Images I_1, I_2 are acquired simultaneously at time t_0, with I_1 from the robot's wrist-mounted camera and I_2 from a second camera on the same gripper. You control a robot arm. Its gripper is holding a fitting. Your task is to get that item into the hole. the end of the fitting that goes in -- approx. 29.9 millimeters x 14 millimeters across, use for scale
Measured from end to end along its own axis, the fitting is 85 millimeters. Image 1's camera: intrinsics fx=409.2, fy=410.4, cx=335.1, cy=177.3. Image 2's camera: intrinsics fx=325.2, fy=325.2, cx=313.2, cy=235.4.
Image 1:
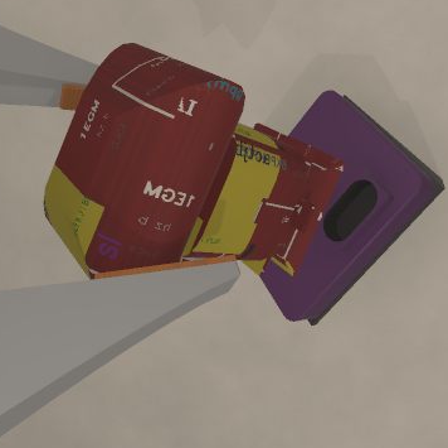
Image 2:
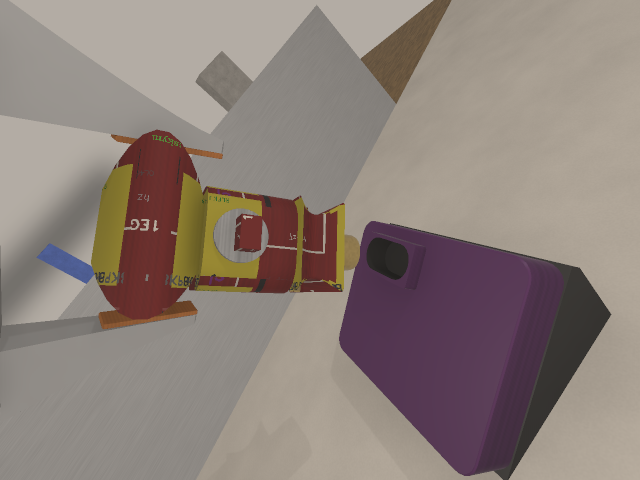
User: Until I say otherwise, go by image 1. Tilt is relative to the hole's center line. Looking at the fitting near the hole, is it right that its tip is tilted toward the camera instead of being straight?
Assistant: Yes
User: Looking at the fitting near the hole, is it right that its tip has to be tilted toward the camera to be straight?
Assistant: No
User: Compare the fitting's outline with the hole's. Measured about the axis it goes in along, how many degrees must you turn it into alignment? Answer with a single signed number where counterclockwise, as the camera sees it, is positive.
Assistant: -19 degrees
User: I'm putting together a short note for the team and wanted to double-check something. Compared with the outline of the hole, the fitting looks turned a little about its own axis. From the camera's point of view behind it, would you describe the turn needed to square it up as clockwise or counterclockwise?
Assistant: Clockwise
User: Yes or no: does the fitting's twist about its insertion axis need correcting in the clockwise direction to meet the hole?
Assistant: Yes
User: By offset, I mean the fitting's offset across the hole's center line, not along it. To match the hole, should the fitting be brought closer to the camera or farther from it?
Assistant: Closer
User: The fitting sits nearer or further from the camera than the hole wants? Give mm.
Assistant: Further, 3.1 mm.
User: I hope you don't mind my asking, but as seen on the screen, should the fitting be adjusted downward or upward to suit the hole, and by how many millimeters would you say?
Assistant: Upward, 2.1 mm
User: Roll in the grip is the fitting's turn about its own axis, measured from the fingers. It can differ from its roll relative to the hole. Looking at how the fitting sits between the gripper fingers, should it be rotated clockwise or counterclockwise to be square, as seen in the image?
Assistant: Clockwise
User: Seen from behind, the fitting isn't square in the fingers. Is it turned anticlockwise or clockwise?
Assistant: anticlockwise
